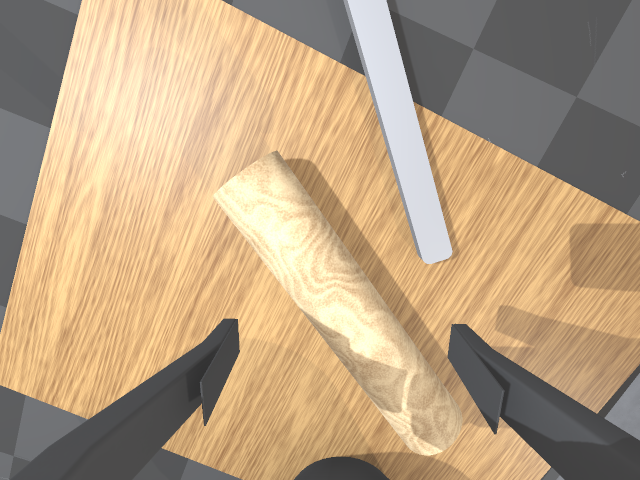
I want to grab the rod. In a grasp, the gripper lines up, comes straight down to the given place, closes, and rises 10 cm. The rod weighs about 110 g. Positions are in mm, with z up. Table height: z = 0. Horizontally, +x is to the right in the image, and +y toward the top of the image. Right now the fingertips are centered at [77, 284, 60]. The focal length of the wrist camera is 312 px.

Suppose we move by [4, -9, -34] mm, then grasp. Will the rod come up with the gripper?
No

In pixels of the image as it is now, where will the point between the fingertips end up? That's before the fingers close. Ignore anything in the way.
[347, 317]

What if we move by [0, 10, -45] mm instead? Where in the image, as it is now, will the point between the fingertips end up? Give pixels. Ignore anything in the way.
[339, 272]

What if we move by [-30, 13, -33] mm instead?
[279, 275]

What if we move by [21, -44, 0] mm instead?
[390, 432]
